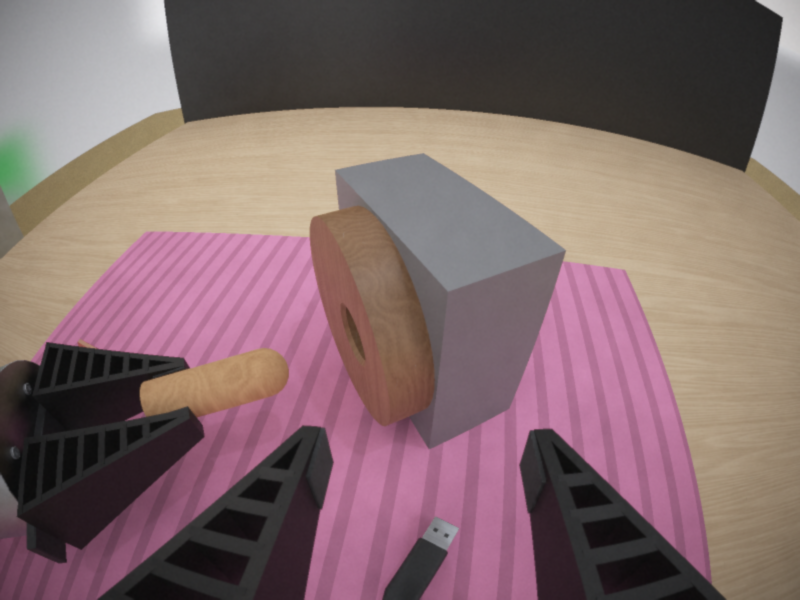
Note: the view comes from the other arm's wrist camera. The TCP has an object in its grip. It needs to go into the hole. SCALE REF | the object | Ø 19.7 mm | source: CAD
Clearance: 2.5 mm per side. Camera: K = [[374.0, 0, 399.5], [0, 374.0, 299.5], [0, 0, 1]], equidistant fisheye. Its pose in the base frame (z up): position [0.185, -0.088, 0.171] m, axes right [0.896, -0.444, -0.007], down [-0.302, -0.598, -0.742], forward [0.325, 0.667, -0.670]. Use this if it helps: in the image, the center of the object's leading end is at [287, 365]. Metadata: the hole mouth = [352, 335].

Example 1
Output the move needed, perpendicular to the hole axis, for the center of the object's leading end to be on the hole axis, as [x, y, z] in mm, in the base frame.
[0.0, 4.2, 0.0]

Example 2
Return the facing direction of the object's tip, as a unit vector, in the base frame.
[1.00, -0.05, 0.00]

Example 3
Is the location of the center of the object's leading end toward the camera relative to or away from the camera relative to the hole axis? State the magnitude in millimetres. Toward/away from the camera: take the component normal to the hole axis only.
Can't tell exactly from this view: somewhere between 9.0 mm toward and 1.0 mm away. A closer look or another angle would help.

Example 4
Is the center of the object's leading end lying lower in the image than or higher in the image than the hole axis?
lower

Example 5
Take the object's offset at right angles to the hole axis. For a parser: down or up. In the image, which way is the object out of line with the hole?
down

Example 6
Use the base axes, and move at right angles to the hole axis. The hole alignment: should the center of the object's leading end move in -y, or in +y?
+y

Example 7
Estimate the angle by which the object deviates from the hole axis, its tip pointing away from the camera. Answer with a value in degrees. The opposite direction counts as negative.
-2

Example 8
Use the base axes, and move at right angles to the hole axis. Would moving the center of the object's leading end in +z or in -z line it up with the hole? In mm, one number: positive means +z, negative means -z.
0.0

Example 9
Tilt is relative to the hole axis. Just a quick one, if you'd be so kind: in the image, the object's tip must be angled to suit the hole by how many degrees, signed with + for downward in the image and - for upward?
-2°
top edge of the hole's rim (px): [342, 307]
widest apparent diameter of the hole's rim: 58 px
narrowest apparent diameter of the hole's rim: 11 px
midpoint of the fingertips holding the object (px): [193, 396]
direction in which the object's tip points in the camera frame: [0.92, -0.27, 0.29]
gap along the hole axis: 29.8 mm
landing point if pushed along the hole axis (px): [356, 341]
